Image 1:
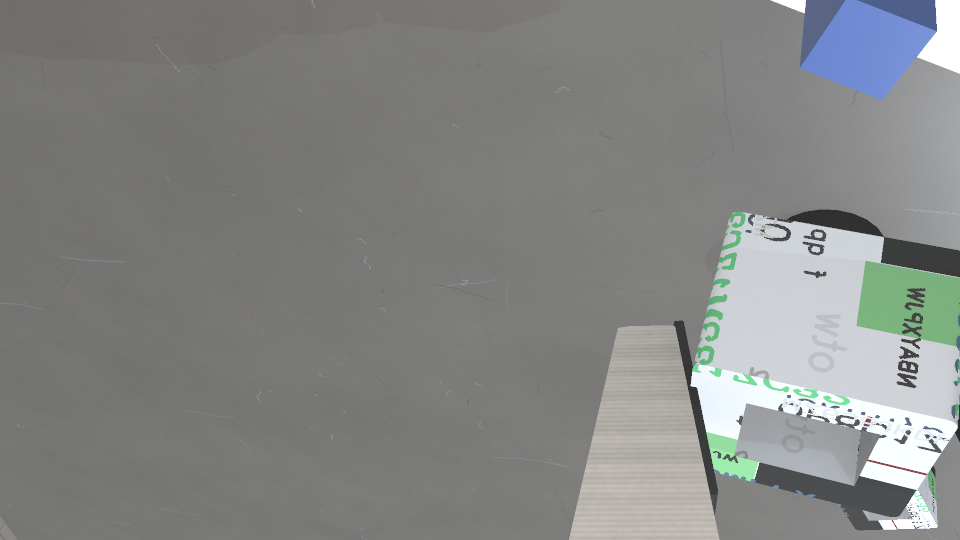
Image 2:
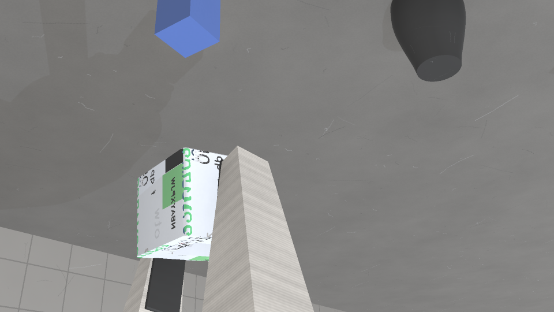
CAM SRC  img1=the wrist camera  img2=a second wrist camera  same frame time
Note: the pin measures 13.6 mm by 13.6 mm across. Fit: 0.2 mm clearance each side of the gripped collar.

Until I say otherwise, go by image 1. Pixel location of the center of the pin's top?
(865, 50)
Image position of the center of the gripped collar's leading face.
(827, 292)
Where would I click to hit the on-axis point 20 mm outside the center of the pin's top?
(863, 139)
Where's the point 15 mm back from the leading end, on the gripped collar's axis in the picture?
(810, 394)
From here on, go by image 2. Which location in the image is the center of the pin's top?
(187, 38)
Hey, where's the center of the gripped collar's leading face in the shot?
(202, 170)
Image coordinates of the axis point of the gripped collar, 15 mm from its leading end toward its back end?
(204, 224)
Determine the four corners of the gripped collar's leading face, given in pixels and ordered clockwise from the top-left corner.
(136, 178), (183, 146), (270, 163), (217, 190)
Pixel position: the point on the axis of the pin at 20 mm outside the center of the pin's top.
(184, 93)
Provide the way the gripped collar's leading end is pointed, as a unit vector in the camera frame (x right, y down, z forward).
[-0.08, -0.93, 0.35]
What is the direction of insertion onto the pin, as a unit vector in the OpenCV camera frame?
[-0.03, -0.88, 0.47]
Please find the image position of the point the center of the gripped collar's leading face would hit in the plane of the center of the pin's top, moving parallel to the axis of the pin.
(206, 52)
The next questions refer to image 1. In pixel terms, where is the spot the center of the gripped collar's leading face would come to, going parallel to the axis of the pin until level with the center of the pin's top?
(837, 93)
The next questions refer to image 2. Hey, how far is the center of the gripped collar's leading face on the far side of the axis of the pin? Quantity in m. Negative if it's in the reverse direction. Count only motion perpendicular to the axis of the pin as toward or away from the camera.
0.0061
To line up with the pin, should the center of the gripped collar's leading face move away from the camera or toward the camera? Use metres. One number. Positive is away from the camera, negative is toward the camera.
-0.0061
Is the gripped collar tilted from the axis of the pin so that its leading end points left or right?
left
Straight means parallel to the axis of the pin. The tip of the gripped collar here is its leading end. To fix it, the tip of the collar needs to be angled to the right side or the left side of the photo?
It needs to be angled to the right side.
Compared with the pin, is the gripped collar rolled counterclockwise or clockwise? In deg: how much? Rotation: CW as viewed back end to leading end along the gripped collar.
counterclockwise, 19°
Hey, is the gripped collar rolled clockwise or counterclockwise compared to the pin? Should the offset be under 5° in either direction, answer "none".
counterclockwise
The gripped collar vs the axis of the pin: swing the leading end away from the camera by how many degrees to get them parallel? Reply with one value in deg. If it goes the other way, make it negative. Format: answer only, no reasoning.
7
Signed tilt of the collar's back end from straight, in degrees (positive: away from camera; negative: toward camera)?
+7°
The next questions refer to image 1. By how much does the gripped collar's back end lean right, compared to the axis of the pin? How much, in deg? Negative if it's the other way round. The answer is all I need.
-5
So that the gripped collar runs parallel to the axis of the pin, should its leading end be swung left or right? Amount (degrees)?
left, 5°
